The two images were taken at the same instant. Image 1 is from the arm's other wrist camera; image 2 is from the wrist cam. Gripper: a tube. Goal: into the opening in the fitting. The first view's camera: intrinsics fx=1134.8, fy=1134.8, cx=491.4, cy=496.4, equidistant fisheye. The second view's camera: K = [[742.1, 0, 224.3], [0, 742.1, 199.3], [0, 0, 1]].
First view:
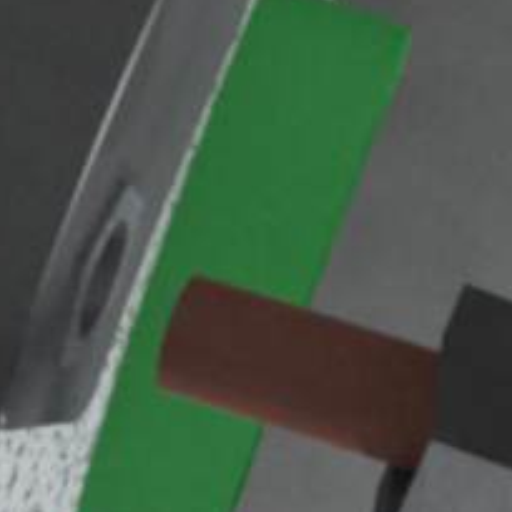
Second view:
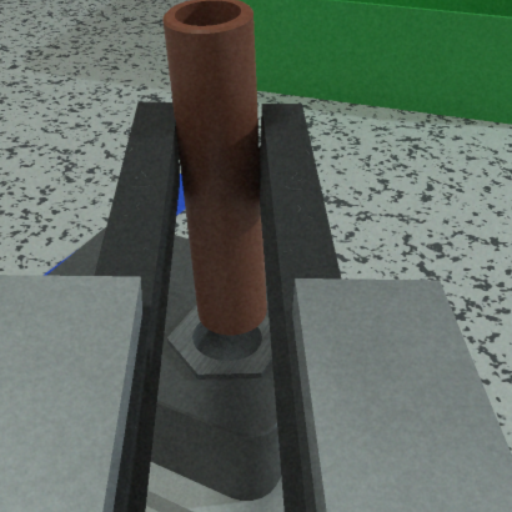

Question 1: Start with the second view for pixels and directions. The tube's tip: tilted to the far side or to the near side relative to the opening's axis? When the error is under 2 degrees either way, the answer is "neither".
Far side
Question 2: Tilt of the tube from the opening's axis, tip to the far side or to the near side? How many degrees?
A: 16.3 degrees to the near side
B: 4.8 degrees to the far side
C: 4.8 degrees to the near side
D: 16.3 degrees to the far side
B
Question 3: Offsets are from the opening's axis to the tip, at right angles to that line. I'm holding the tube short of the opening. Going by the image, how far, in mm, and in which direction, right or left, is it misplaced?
1.1 mm, right
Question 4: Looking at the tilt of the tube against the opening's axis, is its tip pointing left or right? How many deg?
Right, 4.5 degrees
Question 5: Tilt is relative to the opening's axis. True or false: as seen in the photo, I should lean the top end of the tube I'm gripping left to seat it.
False
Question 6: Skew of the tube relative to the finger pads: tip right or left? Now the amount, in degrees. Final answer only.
Right, 4.6 degrees
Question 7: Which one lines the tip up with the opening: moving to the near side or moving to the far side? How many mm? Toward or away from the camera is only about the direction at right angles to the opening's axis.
Far side, 5.9 mm
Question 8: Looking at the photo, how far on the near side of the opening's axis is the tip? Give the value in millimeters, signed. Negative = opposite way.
5.9
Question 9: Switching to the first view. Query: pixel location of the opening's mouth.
[103, 279]
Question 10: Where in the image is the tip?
[179, 332]
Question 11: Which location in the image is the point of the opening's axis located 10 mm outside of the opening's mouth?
[166, 301]
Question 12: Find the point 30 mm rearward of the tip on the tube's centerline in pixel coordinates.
[380, 396]
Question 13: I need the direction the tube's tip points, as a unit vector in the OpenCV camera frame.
[-0.95, -0.31, -0.08]
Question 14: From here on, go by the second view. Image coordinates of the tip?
[232, 310]
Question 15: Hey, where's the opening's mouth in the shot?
[227, 336]
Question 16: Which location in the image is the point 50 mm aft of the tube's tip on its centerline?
[218, 136]
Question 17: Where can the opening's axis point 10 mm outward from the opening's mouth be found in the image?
[227, 307]
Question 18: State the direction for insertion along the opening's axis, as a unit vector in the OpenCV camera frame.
[-0.01, 0.86, 0.51]
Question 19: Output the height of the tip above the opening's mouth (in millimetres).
13.9 mm
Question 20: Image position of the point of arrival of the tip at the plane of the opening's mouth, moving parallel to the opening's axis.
[231, 352]
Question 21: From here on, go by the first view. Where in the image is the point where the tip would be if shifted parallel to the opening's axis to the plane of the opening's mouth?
[89, 299]
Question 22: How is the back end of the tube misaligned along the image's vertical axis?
Tilted up
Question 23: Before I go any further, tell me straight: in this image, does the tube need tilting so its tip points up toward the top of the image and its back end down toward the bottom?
Yes
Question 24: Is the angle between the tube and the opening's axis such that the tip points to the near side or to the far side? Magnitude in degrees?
Far side, 6.2 degrees
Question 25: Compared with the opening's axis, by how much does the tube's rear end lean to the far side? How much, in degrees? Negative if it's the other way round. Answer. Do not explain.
-6.2
